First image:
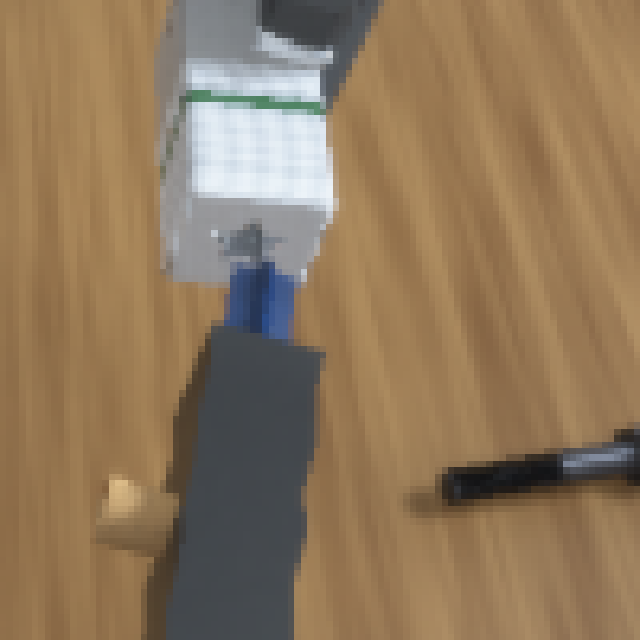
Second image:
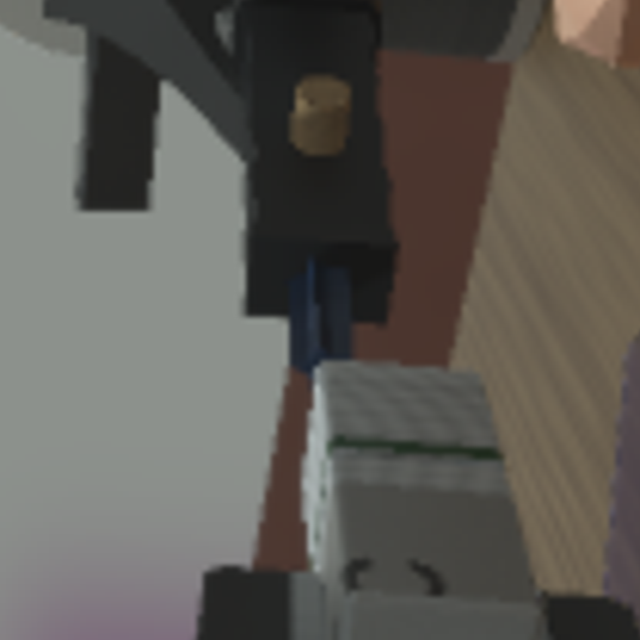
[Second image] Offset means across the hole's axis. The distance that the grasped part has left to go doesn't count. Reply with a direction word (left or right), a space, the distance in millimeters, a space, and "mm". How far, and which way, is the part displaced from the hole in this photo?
left 4 mm

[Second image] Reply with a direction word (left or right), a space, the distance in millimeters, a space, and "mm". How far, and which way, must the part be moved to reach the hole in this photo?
right 4 mm

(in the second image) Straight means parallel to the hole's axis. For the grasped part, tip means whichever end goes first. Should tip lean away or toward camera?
toward

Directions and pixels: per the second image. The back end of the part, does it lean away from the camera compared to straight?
No

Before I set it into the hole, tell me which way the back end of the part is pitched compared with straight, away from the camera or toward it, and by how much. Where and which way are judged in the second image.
Toward the camera by 9.6°

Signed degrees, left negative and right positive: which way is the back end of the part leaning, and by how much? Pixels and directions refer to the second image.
+2.8°

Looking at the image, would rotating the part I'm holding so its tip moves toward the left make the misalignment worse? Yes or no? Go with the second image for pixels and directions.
Yes

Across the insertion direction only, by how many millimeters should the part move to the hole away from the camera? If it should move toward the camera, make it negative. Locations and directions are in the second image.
+1 mm

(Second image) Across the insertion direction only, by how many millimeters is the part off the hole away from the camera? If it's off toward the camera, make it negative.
-1 mm
